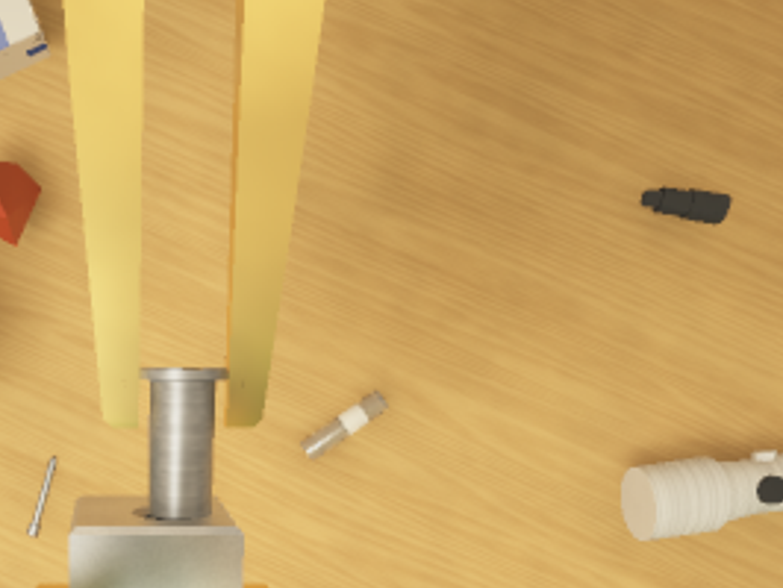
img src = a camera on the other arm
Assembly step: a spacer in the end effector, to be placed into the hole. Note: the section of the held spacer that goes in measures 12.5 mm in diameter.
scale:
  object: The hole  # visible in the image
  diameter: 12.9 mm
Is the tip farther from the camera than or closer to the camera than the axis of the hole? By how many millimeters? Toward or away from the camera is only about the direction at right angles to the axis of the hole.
Can't tell exactly from this view: probably between 4.0 mm closer and 9.0 mm farther. I'd look again from closer, or from another side.
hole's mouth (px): (171, 512)
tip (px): (179, 513)
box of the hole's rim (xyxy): [138, 506, 203, 518]
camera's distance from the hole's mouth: 17.7 cm
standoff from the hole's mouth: 0.1 mm
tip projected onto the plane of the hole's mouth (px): (179, 513)
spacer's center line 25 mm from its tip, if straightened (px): (182, 383)
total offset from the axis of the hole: 2.1 mm
